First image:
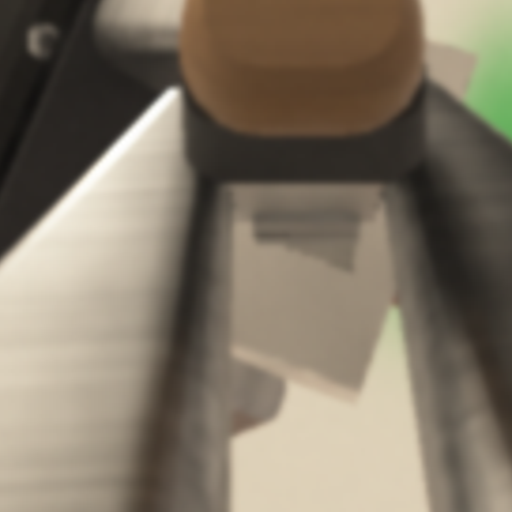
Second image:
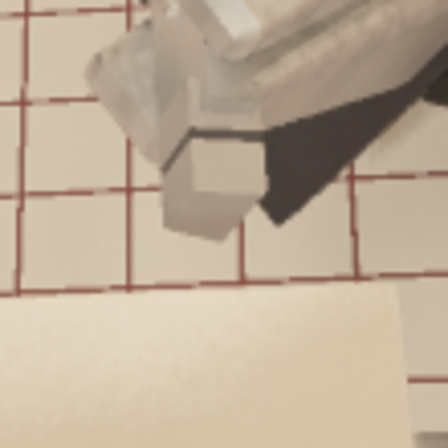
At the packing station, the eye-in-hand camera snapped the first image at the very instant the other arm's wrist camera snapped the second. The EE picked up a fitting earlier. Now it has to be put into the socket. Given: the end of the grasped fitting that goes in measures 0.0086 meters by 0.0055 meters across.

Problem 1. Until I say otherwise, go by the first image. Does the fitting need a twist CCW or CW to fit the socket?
It needs a 20° twist CW.

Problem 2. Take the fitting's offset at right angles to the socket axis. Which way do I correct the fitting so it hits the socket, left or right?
right

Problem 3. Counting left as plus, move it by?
-0.7 mm

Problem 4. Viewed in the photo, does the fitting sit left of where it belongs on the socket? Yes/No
Yes

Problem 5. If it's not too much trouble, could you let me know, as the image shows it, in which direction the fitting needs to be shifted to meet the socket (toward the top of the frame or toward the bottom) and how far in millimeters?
Toward the top of the frame, 1.6 mm

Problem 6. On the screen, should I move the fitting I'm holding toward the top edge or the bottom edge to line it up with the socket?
top
